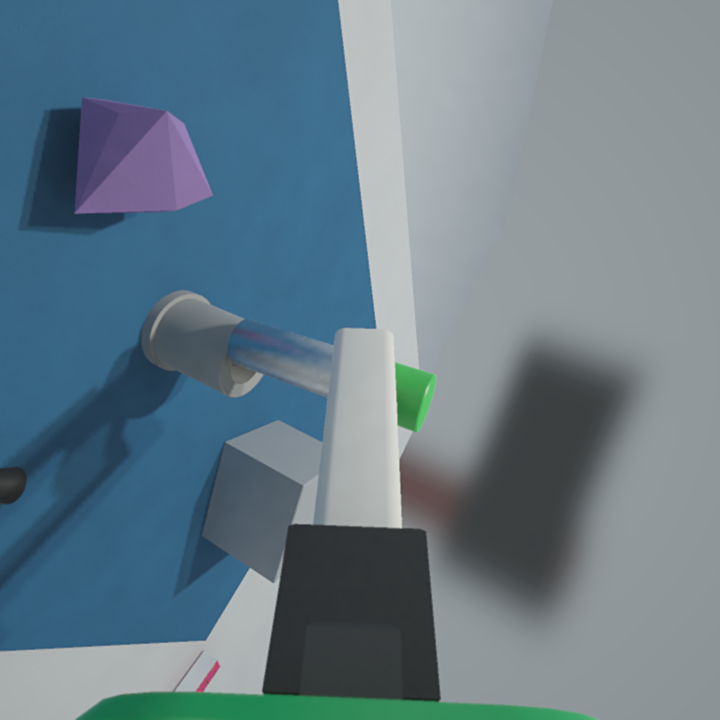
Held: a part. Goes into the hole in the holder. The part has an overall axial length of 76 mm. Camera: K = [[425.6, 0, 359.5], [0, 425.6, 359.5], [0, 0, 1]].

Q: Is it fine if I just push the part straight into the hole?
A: No. Tilt the part's rear end 5° toward the bottom of the picture and 2° toward the viewer, pivoting on its tip. Shift the part 0.0067 m toward the bottom of the picture and 0.0113 m away from the viewer. Then slide it straight in.
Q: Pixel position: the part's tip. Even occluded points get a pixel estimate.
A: (242,341)
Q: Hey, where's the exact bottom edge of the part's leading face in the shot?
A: (234,363)
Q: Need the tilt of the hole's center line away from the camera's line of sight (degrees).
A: 57°
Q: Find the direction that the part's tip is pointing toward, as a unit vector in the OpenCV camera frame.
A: [-0.91, -0.29, 0.29]
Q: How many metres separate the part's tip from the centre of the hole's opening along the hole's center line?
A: 0.0012 m
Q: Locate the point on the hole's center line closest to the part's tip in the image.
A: (250,363)
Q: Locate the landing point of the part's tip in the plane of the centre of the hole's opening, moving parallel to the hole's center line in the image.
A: (240,340)
